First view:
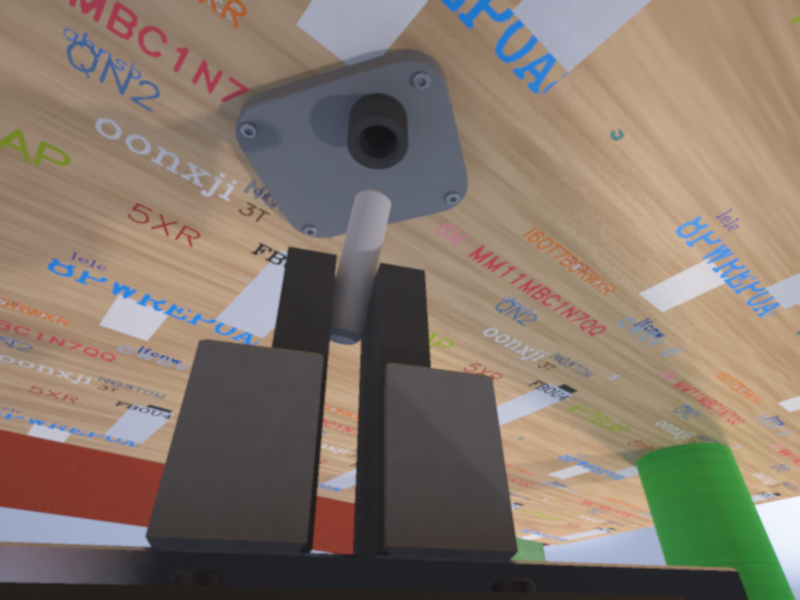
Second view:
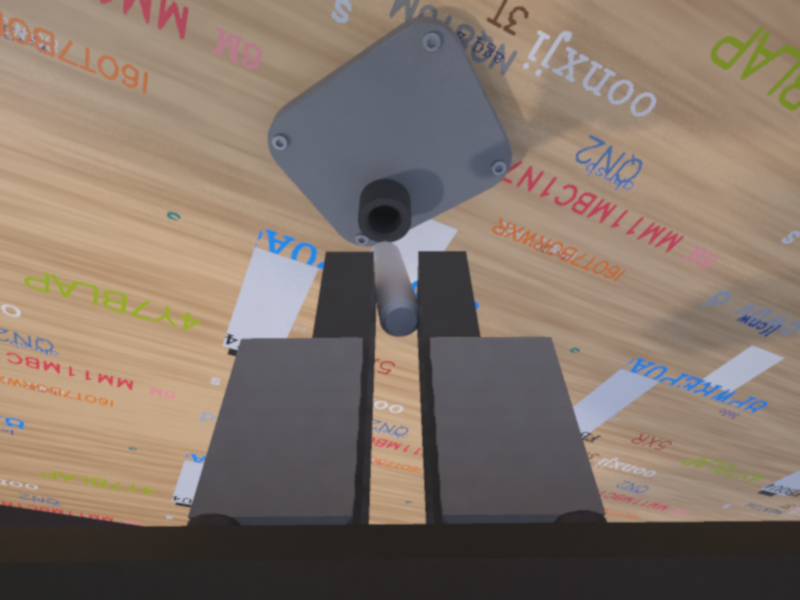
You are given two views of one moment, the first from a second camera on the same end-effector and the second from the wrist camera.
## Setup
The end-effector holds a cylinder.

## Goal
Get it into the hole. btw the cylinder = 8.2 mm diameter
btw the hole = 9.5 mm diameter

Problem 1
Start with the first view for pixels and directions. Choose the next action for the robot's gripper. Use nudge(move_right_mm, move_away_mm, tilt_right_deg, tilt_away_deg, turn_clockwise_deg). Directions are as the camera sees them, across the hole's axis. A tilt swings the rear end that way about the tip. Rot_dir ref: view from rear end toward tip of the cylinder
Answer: nudge(0.6, -1.8, 10, -16, 0)
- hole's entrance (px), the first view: (377, 144)
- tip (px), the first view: (374, 197)
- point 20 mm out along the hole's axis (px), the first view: (376, 198)
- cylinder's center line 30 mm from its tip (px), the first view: (345, 320)
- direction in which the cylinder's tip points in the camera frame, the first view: [0.17, -0.91, 0.37]
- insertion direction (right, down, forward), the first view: [-0.02, -0.79, 0.61]
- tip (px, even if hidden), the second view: (384, 255)
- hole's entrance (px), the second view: (384, 221)
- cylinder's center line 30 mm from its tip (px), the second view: (398, 310)
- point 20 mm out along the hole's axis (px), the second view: (383, 268)
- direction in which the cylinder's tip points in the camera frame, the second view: [-0.12, -0.44, 0.89]
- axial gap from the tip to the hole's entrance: 17.4 mm
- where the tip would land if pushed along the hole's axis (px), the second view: (385, 215)
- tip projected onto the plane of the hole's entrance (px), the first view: (375, 150)
